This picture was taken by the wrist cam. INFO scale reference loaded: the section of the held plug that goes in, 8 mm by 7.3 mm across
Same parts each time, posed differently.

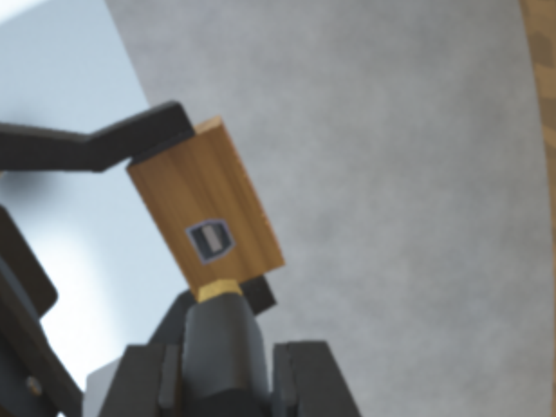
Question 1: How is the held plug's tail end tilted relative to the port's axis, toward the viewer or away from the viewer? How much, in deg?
1 deg away
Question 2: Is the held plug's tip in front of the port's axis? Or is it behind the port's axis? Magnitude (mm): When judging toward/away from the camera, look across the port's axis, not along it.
5 mm behind
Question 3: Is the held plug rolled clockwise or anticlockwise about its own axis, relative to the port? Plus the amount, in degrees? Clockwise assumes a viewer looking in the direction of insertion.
0 deg
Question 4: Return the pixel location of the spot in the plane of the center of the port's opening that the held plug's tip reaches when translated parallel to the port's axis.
(222, 259)

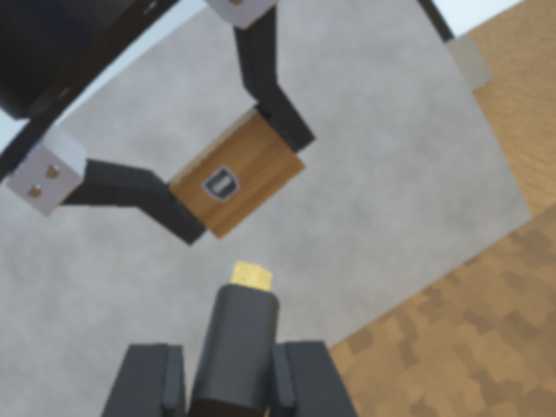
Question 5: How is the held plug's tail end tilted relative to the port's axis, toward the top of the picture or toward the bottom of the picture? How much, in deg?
9 deg down
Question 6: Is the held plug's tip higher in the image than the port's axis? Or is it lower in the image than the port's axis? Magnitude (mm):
3 mm lower
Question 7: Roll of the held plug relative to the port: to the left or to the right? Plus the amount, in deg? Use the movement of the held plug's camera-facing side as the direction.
38 deg left
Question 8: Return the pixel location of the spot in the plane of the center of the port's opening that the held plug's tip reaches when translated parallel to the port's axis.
(227, 194)

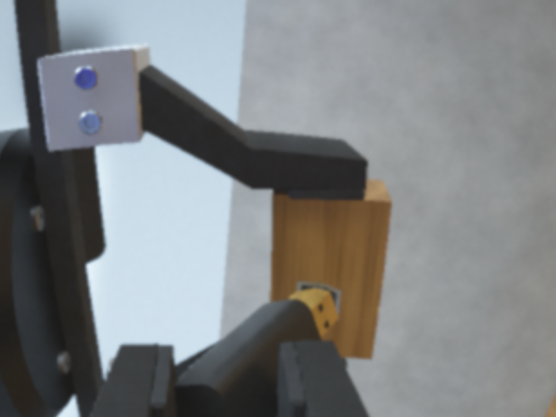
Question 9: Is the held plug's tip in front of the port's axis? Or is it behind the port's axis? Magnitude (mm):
3 mm in front
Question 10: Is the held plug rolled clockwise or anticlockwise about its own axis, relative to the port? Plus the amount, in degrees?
24 deg anticlockwise
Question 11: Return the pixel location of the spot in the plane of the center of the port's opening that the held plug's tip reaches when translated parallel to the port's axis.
(318, 289)

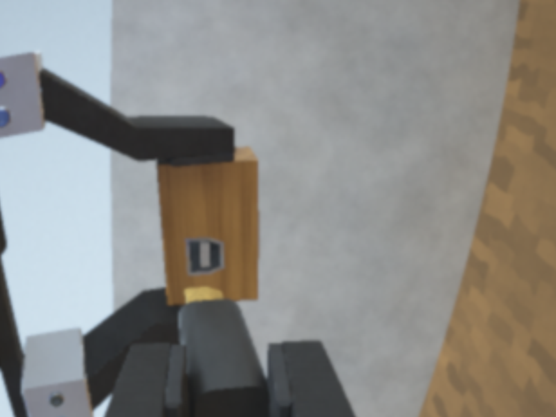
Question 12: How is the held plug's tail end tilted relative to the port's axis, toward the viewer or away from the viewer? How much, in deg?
2 deg toward
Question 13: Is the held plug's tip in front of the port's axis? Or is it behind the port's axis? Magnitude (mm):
0 mm
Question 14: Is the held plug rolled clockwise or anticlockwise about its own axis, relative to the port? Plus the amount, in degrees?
0 deg
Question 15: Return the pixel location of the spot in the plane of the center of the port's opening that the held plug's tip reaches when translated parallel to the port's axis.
(197, 256)

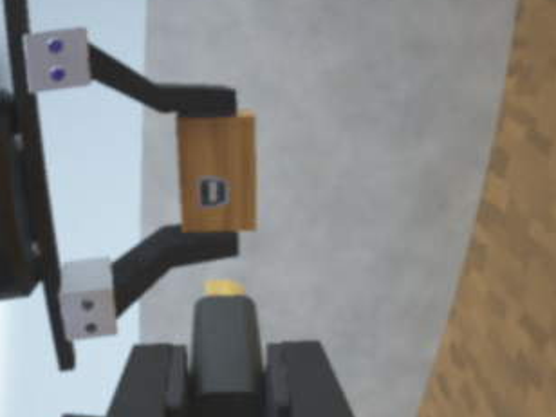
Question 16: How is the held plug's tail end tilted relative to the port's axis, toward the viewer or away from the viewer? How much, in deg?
1 deg away
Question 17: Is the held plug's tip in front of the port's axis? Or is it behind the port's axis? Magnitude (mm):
4 mm behind
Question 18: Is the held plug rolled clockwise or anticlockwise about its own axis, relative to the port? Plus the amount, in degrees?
0 deg
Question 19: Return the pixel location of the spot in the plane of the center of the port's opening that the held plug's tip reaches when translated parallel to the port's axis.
(217, 204)

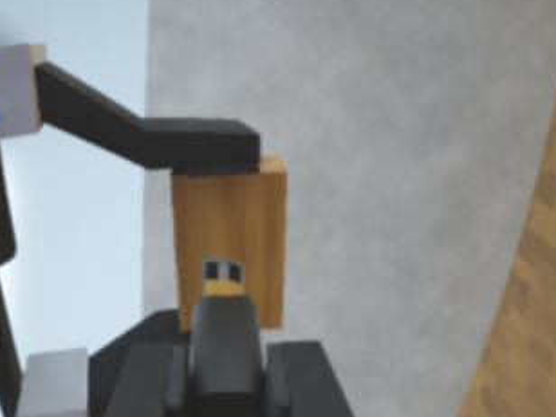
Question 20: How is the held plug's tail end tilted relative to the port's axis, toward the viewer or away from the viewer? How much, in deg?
0 deg
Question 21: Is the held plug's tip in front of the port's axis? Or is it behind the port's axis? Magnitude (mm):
0 mm
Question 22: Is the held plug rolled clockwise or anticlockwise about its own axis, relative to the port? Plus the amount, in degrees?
0 deg
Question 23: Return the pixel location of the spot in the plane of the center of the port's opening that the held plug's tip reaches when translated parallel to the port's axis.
(223, 278)

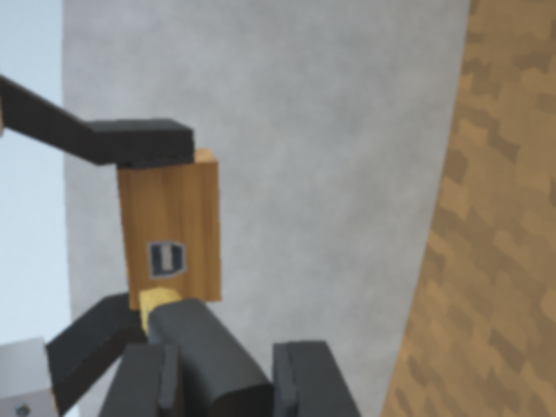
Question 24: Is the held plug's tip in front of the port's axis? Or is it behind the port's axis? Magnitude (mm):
2 mm in front
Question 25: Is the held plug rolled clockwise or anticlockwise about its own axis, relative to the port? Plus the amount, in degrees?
0 deg
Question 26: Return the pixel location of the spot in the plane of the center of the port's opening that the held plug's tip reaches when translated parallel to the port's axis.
(150, 256)
